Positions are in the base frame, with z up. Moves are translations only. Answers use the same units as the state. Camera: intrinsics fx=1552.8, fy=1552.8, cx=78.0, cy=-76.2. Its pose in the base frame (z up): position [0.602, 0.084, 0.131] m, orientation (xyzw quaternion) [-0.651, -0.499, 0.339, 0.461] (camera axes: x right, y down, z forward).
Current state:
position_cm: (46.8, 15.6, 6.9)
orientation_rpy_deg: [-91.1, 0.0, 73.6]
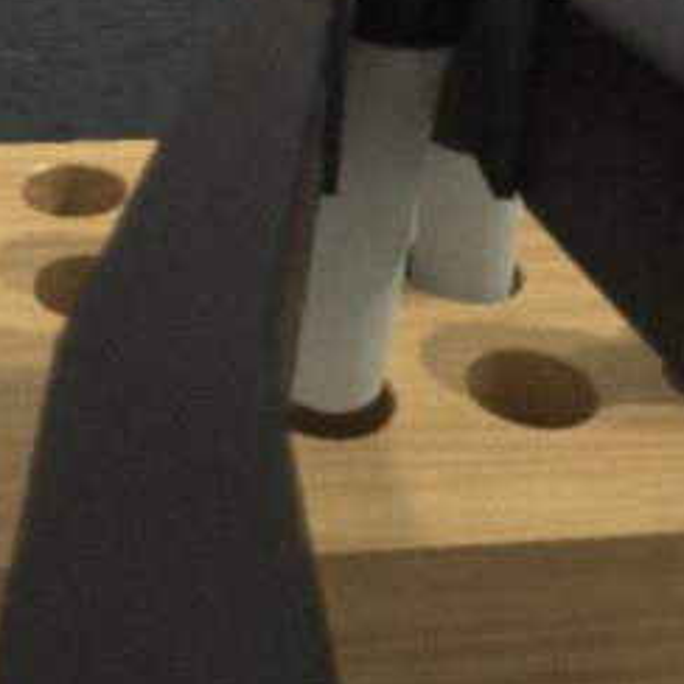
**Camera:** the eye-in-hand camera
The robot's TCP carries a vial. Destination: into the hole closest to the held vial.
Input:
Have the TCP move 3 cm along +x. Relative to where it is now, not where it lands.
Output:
(3.0, 0.0, 0.0)
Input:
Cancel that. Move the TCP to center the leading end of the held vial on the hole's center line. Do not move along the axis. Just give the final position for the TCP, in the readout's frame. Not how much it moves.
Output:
(47.0, 15.6, 6.9)
